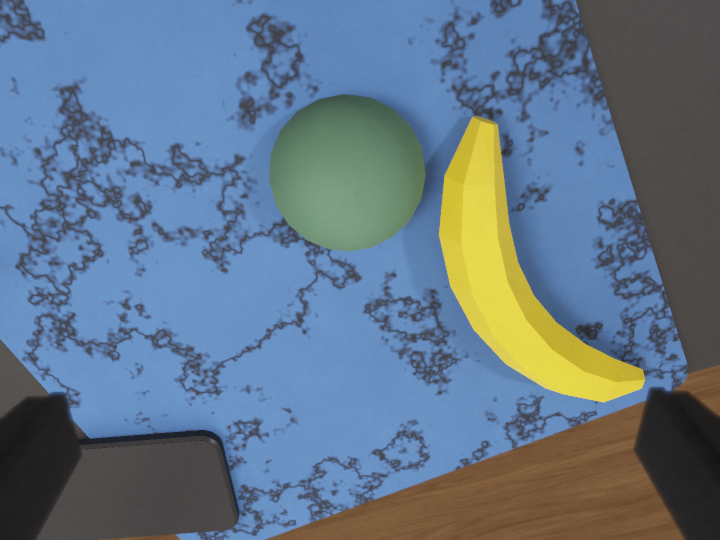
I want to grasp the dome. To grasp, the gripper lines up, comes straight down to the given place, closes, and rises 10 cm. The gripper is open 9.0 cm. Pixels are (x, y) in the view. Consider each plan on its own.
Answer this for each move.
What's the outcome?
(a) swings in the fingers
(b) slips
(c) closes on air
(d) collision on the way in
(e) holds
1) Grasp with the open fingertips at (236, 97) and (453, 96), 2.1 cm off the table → c
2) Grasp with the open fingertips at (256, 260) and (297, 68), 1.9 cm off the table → b
